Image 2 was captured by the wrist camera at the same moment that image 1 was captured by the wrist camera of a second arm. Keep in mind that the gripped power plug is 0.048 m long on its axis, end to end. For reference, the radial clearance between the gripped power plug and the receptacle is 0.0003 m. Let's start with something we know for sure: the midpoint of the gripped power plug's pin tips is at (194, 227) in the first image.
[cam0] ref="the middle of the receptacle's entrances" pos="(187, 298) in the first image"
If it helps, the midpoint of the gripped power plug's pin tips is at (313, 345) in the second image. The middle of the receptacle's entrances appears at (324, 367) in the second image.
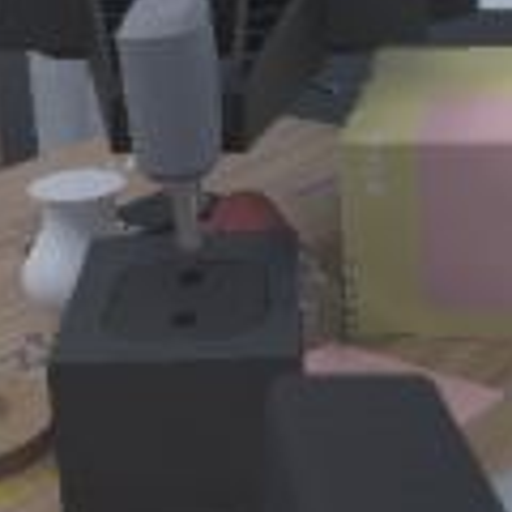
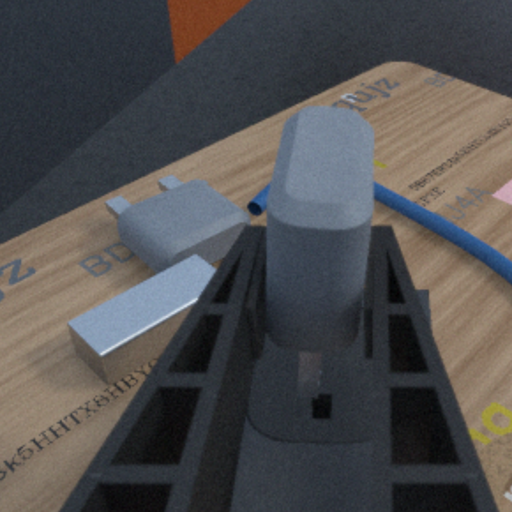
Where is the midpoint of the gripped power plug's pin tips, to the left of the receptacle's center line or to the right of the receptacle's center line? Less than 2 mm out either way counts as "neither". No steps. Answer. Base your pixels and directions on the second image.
left

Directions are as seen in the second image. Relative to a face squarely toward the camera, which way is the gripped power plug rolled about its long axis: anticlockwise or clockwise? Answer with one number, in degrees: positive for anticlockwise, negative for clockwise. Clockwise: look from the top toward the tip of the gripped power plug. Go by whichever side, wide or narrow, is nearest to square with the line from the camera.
-2

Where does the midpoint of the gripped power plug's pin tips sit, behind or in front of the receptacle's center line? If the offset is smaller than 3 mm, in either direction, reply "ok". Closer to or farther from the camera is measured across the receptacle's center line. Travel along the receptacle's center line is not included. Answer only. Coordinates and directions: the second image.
in front

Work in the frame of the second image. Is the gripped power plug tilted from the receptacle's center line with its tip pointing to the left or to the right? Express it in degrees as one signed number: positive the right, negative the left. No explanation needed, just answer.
-3
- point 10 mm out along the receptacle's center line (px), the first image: (183, 253)
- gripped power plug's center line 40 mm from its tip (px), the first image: (168, 43)
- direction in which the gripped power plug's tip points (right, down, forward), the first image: [0.15, 0.96, 0.26]
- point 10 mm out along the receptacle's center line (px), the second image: (324, 336)
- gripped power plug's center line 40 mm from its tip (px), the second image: (323, 189)
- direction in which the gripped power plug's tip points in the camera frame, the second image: [-0.10, 0.81, 0.58]
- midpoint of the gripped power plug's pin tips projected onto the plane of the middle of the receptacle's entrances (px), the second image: (313, 387)
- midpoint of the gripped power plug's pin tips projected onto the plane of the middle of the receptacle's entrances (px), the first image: (198, 286)
